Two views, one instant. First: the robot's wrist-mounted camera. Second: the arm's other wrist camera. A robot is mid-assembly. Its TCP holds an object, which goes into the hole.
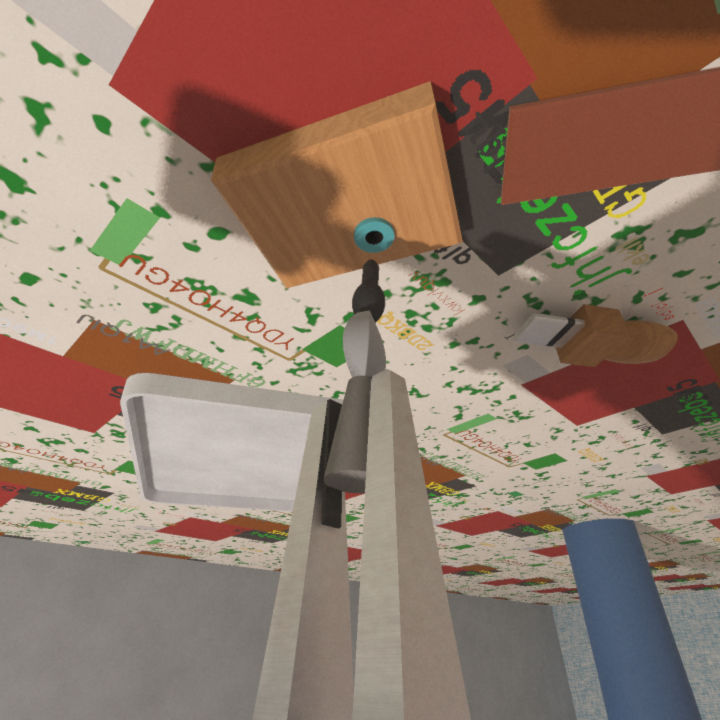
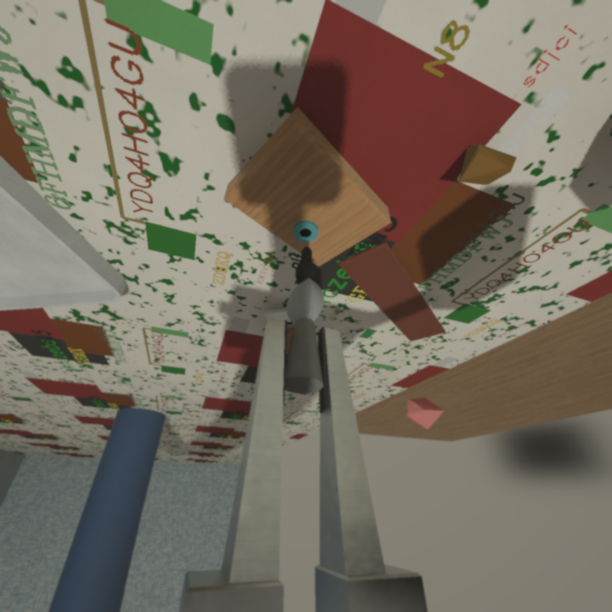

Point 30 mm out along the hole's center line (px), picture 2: (304,287)
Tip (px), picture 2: (306,248)
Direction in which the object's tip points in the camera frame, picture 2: [0.02, -0.79, 0.62]
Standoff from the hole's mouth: 11 mm
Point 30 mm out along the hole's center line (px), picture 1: (379,321)
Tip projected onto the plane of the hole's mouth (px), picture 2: (307,230)
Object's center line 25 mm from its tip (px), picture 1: (366,336)
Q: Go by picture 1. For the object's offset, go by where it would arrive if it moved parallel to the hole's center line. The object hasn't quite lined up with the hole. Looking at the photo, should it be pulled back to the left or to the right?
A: It should be pulled back to the right.
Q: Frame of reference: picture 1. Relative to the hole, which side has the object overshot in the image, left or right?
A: Left
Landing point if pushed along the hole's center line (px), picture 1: (369,234)
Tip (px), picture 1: (371,262)
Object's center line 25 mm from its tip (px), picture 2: (305,294)
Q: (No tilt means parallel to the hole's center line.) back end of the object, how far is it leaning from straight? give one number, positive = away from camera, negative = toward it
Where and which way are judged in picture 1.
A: -2°
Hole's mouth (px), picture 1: (374,237)
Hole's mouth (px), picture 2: (305,233)
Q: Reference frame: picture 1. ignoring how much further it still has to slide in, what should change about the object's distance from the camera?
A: make it farther
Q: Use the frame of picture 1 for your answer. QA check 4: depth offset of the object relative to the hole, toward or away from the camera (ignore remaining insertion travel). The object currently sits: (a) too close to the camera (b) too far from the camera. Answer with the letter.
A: a
